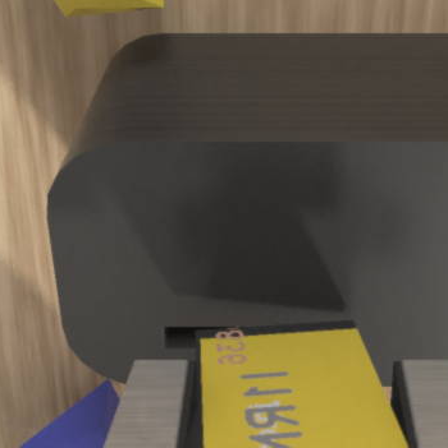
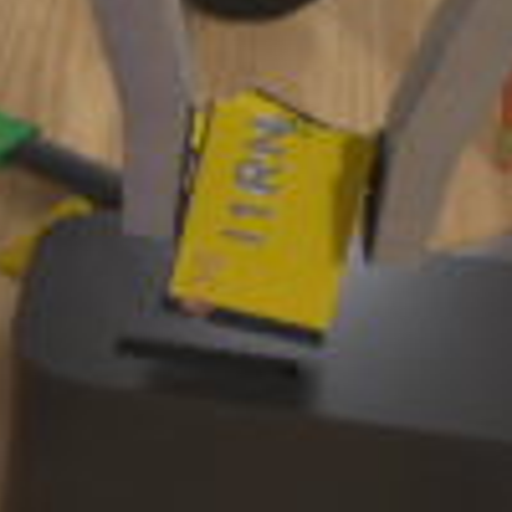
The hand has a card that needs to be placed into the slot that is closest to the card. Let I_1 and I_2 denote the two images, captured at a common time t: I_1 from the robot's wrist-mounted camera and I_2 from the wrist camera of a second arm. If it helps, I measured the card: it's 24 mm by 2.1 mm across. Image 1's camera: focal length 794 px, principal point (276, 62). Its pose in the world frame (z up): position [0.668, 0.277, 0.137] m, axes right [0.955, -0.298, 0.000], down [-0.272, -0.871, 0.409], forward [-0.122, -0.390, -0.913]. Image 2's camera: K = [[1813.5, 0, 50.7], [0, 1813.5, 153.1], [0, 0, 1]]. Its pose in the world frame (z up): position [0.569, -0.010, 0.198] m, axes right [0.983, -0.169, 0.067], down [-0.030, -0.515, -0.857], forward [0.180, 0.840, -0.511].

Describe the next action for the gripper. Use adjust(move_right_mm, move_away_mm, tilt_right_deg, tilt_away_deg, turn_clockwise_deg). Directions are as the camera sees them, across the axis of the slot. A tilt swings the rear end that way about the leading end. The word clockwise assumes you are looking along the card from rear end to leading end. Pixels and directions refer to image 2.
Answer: adjust(-4.1, -4.4, -6, -15, 0)

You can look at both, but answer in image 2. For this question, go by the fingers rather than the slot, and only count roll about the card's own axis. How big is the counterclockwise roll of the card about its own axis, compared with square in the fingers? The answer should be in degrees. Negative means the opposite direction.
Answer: 1
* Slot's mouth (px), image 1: (247, 339)
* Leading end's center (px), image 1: (275, 330)
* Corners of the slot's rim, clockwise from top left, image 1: (163, 328), (332, 328), (331, 349), (164, 349)
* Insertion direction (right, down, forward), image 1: [0.00, -0.41, 0.91]
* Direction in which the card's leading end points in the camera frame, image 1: [-0.11, -0.15, 0.98]
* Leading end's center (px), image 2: (240, 327)
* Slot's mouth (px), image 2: (206, 356)
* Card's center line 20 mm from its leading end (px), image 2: (273, 199)
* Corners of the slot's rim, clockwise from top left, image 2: (117, 335), (298, 359), (297, 378), (114, 353)
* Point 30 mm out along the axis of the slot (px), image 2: (231, 179)
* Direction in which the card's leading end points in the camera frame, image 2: [-0.21, 0.94, 0.28]
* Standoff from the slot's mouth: 3 mm
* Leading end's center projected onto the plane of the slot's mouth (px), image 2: (237, 343)
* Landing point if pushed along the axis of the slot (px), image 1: (275, 317)

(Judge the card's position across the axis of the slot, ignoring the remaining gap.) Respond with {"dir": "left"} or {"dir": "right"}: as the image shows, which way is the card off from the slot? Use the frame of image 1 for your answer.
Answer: {"dir": "right"}

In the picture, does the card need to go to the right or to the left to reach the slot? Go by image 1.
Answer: It needs to go to the left.

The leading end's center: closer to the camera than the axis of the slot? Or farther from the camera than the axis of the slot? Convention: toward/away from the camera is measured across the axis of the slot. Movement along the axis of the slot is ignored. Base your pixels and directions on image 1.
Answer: Closer

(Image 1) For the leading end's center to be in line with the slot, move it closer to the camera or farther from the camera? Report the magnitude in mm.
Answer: 4 mm farther

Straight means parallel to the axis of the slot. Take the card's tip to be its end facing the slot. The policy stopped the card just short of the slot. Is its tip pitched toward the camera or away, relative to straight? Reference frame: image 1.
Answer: Its tip is pitched away from the camera.

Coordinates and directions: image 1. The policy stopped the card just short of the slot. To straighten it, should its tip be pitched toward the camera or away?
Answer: Its tip should be pitched toward the camera.
